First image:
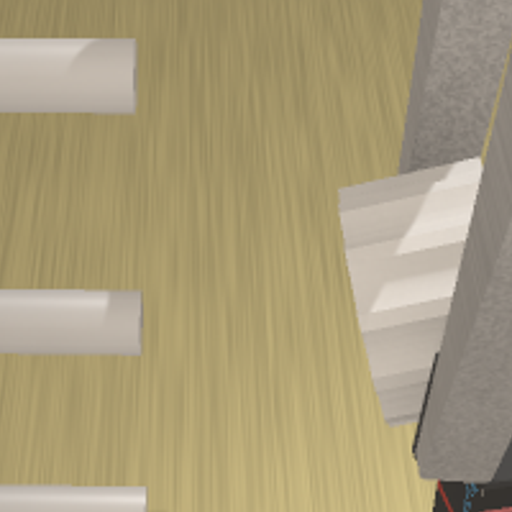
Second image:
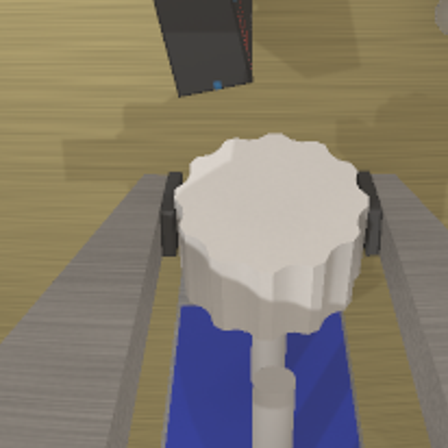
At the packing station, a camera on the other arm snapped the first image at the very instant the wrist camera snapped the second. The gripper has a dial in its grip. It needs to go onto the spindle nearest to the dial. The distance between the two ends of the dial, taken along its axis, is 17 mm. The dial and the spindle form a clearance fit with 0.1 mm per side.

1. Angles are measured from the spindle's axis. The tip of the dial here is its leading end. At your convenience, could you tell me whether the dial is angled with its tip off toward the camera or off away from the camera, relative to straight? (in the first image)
Away
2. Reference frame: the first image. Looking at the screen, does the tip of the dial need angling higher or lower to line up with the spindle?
Higher
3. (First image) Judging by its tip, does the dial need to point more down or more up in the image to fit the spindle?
up
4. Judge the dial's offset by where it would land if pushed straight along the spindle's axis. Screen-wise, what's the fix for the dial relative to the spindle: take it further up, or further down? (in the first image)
Take it further down on the screen.
